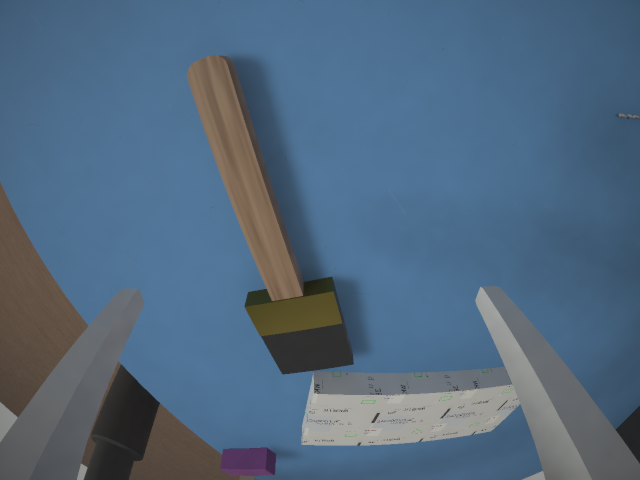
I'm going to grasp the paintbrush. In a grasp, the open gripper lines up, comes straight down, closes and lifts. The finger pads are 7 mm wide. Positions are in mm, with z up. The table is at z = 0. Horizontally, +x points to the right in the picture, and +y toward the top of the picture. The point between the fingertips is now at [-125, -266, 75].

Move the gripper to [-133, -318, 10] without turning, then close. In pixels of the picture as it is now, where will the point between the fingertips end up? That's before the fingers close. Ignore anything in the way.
[297, 289]

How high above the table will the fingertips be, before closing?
10 mm

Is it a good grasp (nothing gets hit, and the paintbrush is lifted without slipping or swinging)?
Yes
